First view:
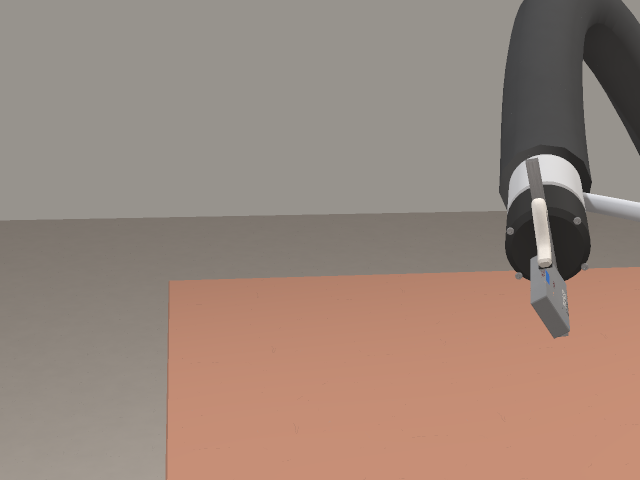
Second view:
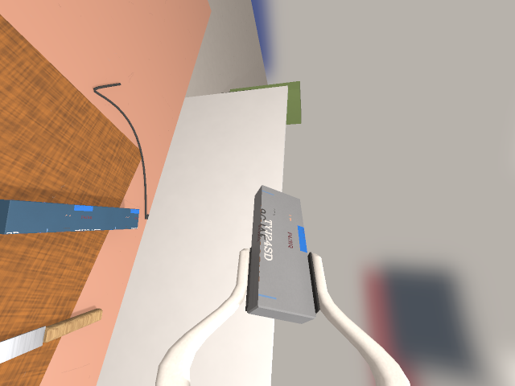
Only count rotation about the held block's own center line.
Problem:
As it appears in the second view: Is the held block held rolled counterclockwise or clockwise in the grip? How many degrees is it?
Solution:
Clockwise, 21°
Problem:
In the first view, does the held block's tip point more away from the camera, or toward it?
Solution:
Toward
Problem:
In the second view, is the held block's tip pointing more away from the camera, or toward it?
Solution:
Away
